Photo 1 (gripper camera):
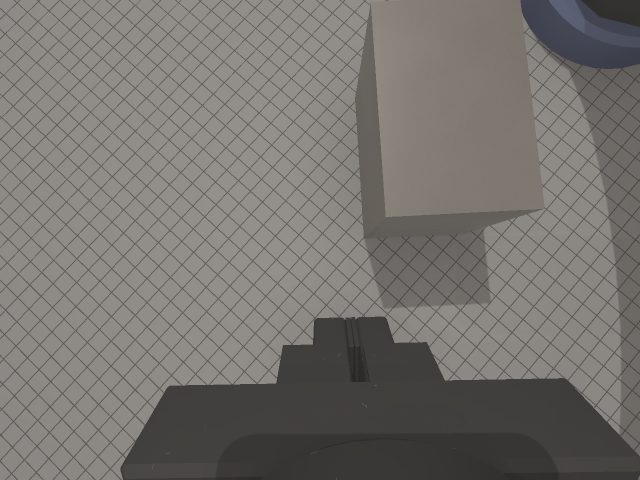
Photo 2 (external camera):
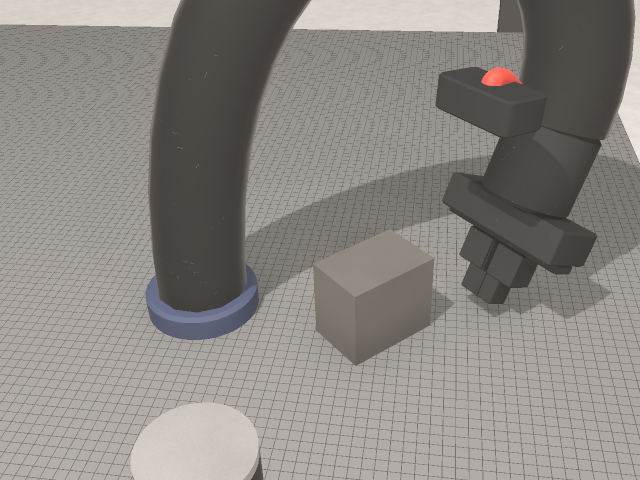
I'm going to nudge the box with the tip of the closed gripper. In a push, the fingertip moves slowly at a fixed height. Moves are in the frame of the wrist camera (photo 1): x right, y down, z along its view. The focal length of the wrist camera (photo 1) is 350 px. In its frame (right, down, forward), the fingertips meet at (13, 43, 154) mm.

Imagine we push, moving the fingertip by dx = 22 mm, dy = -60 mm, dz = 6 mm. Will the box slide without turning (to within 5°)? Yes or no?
Yes

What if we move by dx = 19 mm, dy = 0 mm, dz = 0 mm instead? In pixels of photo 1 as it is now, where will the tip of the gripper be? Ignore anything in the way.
(394, 336)
